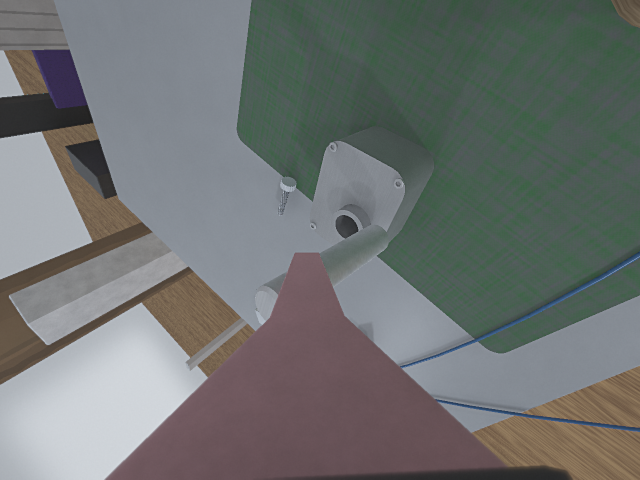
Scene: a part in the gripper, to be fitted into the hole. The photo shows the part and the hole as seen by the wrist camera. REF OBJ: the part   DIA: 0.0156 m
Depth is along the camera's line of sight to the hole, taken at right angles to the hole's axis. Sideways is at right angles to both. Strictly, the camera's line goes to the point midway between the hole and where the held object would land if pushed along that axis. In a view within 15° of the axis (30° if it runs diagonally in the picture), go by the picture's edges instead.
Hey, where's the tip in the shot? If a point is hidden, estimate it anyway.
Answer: (376, 237)
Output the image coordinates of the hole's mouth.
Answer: (346, 227)
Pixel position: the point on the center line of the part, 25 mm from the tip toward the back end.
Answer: (352, 253)
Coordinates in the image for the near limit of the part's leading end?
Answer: (384, 231)
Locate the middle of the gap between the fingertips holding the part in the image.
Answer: (307, 275)
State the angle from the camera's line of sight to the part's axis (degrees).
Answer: 33.8
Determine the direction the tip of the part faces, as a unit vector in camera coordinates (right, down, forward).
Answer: [0.62, -0.31, 0.72]
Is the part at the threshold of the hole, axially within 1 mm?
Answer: No
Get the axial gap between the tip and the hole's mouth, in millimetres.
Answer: 8.8
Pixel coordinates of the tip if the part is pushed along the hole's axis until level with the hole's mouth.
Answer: (384, 230)
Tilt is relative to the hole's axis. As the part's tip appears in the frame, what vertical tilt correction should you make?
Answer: Tip tilted up
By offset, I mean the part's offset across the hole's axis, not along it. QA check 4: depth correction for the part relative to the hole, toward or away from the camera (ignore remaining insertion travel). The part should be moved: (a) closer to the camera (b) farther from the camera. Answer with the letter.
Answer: b
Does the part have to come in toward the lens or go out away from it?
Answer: out
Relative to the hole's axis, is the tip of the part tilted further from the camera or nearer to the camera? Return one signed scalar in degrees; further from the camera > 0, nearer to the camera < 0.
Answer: +6.5
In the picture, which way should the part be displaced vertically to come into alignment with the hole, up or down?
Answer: Up
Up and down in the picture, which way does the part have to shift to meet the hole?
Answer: Up
